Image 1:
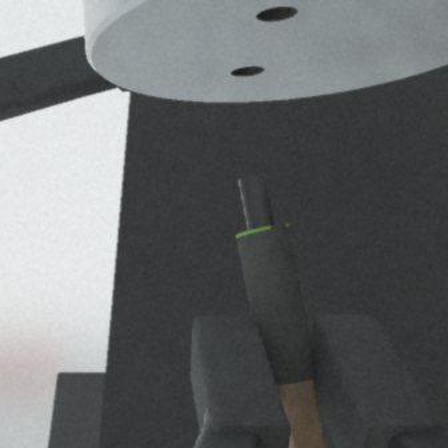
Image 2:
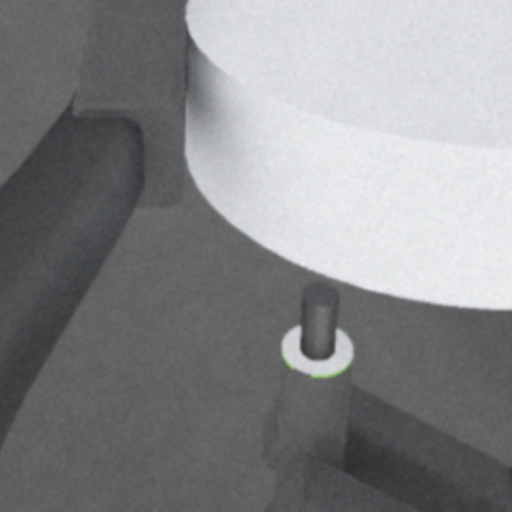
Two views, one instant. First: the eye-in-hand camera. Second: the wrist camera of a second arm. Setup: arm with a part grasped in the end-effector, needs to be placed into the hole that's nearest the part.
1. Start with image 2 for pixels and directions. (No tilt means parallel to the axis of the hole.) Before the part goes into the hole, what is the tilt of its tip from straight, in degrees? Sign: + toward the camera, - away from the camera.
+8°
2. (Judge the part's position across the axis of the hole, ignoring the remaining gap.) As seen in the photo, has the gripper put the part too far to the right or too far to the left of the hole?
It has put it too far to the left.
